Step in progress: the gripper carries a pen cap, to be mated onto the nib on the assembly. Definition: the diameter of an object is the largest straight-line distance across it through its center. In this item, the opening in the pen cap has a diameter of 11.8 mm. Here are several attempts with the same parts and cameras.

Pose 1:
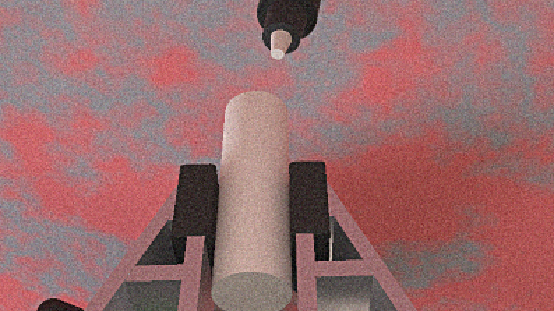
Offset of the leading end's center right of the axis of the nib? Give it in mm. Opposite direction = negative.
-1
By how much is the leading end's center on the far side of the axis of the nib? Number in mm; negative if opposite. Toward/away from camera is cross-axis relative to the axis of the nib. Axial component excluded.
-4
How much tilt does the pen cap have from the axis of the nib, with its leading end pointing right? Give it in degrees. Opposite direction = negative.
-9
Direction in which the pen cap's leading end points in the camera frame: [-0.02, -0.69, 0.72]

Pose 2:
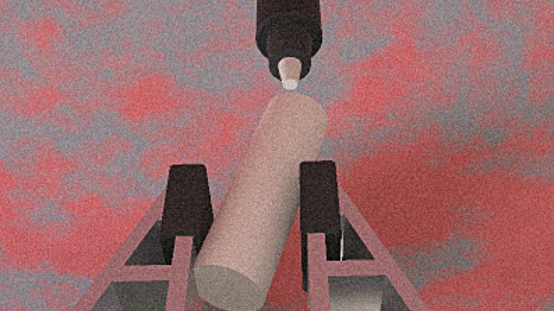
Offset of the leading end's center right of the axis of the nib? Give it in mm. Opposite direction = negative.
1
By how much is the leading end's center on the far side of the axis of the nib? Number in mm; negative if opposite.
0
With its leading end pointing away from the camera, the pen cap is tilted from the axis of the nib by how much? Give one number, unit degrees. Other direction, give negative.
1
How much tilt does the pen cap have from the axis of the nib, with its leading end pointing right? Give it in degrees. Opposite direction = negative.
17
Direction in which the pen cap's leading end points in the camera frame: [0.28, -0.66, 0.70]

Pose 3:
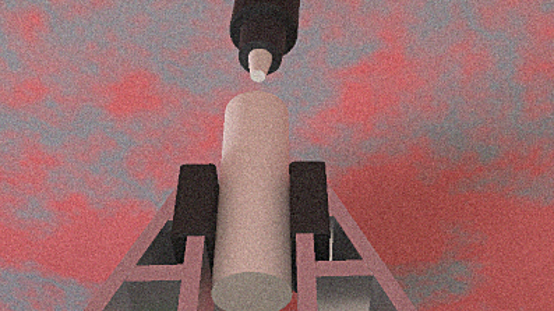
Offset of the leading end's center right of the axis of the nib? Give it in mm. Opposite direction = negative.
1
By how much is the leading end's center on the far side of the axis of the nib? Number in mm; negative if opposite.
4
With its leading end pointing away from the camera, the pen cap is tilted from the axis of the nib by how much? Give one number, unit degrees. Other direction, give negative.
-2
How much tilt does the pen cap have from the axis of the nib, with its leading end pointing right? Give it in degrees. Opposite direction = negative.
-4
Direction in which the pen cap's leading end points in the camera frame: [-0.02, -0.69, 0.72]

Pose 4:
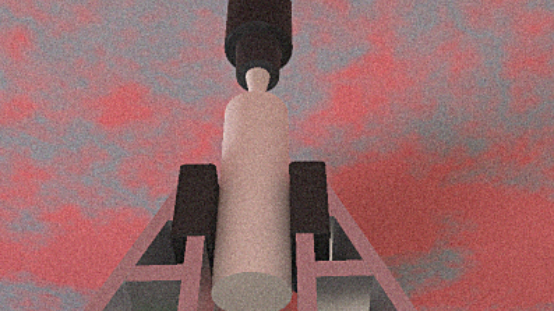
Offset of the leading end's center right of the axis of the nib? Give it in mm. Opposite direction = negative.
0
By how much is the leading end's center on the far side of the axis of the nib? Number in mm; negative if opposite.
0
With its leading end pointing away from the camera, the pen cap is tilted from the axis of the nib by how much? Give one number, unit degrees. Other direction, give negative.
0
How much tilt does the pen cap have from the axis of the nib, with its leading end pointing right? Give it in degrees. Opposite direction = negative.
0
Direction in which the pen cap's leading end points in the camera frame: [-0.02, -0.69, 0.72]

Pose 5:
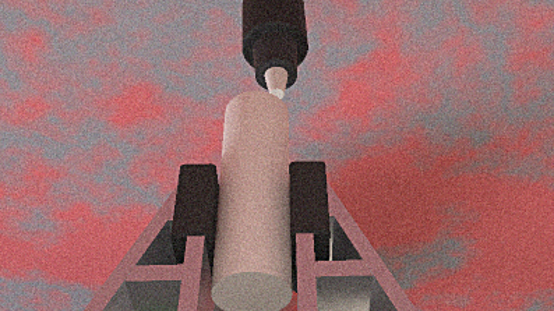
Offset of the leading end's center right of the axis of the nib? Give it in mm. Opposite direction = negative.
-5
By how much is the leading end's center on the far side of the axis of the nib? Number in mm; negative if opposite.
-3
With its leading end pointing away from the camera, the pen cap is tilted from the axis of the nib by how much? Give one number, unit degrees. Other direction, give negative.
1
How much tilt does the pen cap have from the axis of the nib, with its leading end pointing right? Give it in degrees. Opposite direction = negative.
1
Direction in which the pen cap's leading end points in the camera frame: [-0.02, -0.69, 0.72]

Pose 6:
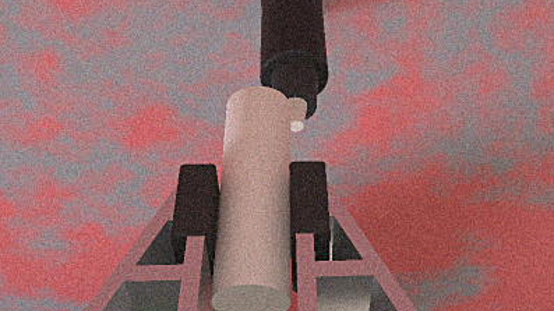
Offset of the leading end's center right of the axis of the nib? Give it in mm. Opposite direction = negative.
-8
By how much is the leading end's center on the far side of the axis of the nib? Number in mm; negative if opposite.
-7
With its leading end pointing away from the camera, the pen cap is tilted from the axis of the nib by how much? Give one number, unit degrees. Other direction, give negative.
-6
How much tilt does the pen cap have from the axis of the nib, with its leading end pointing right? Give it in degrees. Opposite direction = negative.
1
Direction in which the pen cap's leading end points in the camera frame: [0.00, -0.76, 0.65]

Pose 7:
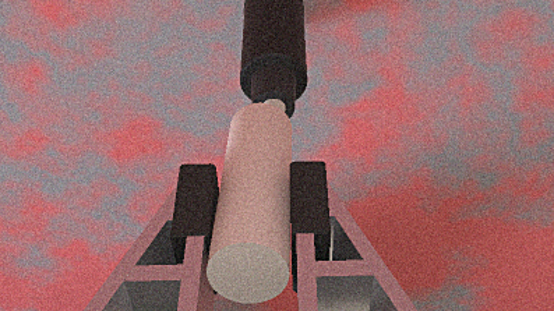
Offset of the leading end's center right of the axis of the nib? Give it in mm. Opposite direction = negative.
-3
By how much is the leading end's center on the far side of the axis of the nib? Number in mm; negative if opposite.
-1
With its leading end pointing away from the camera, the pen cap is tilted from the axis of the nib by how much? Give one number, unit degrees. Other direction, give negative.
9
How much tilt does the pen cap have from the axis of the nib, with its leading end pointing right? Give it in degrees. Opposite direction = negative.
2
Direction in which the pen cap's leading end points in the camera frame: [0.01, -0.52, 0.85]

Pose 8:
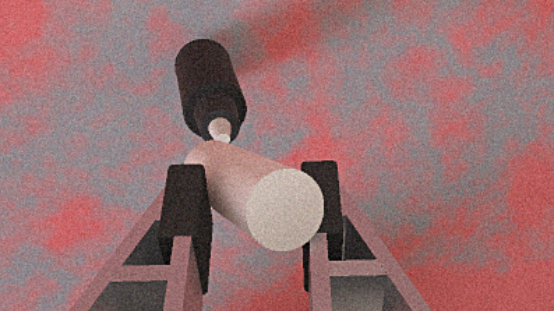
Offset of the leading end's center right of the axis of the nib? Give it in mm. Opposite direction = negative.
-4
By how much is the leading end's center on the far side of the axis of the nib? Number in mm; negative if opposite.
2
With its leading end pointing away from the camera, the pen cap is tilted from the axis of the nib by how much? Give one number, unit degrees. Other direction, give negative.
17
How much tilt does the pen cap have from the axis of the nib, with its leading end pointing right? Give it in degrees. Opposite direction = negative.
-14
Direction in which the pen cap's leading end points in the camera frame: [-0.37, -0.08, 0.93]
